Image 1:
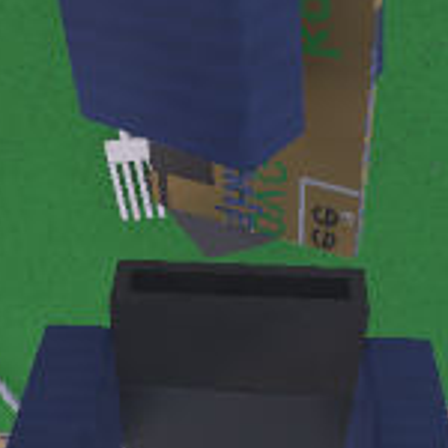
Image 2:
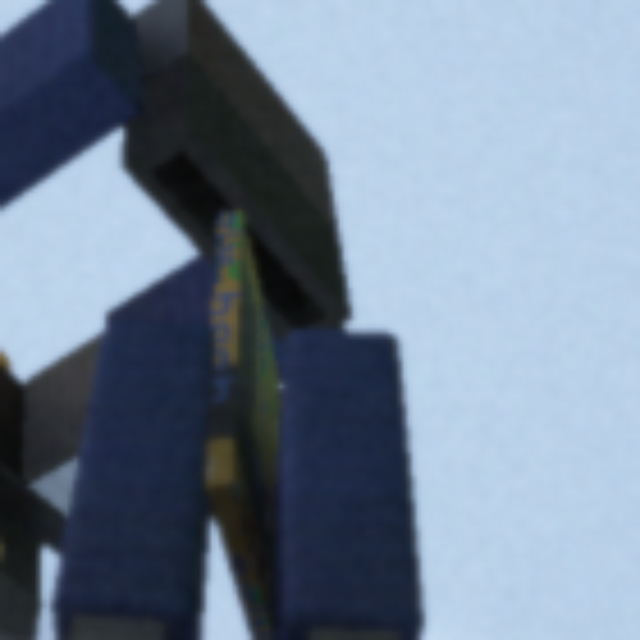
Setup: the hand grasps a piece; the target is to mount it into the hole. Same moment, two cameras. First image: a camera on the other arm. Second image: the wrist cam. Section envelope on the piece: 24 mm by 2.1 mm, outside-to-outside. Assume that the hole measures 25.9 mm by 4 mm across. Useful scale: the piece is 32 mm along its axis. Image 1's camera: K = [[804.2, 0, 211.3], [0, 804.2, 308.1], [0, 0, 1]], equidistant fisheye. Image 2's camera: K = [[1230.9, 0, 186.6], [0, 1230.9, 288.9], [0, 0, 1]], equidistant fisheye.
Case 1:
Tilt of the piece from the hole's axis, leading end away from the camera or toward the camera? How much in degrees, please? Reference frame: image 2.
away, 1 degree
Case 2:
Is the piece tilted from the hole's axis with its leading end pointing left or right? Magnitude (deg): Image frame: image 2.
right, 3 degrees
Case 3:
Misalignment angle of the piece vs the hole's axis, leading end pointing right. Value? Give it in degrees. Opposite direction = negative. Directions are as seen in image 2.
3
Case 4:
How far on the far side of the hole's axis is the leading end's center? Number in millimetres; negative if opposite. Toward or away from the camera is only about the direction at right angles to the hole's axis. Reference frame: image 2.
1.0
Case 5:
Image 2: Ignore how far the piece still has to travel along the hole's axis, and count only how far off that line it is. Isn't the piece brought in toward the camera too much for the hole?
No
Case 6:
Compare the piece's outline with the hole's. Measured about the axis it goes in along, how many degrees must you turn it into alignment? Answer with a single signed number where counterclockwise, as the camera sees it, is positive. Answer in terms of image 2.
+24 degrees
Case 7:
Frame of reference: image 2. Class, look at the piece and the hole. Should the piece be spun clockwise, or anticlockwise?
anticlockwise
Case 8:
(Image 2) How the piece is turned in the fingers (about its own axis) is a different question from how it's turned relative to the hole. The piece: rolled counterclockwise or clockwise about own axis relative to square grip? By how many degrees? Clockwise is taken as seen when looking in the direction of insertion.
counterclockwise, 12 degrees
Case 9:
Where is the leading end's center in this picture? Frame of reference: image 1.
(253, 225)
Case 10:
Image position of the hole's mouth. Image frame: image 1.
(240, 284)
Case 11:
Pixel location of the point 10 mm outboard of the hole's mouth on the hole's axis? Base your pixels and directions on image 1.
(242, 213)
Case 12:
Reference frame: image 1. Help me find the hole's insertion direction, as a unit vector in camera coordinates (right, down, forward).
[-0.01, 0.75, 0.67]
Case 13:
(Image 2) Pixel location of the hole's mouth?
(243, 247)
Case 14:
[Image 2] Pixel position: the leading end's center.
(253, 311)
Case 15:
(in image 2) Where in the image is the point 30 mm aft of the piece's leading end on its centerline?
(247, 564)
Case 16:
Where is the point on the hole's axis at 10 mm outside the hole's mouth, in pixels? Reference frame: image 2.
(247, 314)
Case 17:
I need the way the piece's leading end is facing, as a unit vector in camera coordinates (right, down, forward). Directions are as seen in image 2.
[0.05, -0.64, 0.77]
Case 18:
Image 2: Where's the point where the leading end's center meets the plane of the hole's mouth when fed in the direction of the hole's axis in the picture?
(249, 255)
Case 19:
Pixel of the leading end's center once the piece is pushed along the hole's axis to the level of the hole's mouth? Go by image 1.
(250, 285)
